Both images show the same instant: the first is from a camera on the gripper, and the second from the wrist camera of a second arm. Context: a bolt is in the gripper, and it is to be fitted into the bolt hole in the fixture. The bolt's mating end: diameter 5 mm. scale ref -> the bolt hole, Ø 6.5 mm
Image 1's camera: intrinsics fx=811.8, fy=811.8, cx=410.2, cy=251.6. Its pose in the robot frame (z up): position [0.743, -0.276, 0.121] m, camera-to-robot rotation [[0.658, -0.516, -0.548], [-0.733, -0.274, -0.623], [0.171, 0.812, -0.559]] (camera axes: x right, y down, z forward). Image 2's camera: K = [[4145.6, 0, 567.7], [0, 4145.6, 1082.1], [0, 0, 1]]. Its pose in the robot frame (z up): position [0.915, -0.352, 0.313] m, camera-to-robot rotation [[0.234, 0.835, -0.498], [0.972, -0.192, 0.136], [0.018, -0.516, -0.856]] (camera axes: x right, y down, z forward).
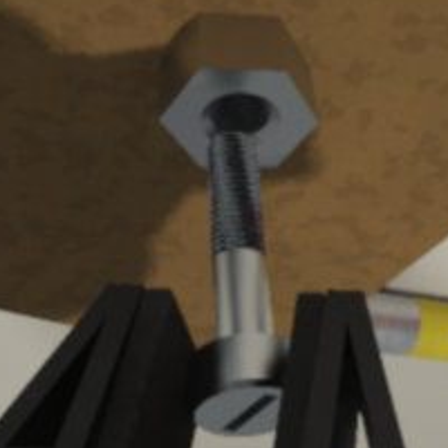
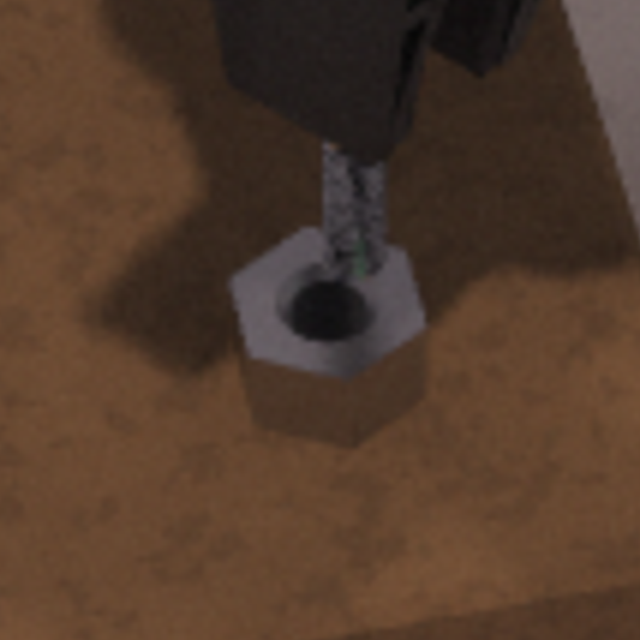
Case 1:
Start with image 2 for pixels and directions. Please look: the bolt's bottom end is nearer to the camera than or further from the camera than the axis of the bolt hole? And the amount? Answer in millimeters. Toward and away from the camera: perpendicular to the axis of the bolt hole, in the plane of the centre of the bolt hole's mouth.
nearer, 0.7 mm

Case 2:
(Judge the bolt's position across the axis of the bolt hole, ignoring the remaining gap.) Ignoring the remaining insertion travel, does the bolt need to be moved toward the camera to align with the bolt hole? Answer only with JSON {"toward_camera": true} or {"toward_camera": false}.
{"toward_camera": false}

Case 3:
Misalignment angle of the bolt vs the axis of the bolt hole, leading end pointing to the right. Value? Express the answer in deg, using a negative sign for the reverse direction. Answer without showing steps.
-1

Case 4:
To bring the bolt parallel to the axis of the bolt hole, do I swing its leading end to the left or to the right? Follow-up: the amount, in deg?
right, 1°

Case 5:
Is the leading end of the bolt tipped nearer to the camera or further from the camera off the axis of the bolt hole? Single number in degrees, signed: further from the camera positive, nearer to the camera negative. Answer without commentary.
+2

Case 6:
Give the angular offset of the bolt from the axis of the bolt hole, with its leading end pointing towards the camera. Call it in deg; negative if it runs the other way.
-2
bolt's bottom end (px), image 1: [231, 148]
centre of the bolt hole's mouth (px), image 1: [240, 121]
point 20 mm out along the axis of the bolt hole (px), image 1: [252, 275]
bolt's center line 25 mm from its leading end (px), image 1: [246, 363]
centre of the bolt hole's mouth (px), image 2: [327, 302]
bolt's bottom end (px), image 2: [354, 259]
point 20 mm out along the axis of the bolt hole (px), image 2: [319, 126]
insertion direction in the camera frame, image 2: [-0.02, 0.52, 0.86]
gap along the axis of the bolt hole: 5.8 mm
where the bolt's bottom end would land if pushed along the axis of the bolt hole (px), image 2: [356, 308]
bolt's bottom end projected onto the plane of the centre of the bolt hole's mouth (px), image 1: [229, 107]

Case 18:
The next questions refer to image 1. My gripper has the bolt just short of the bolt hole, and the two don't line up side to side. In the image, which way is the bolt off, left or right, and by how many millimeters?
Left, 1.1 mm

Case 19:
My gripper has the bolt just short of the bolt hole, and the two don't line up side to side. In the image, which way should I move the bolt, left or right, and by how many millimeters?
Right, 1.1 mm
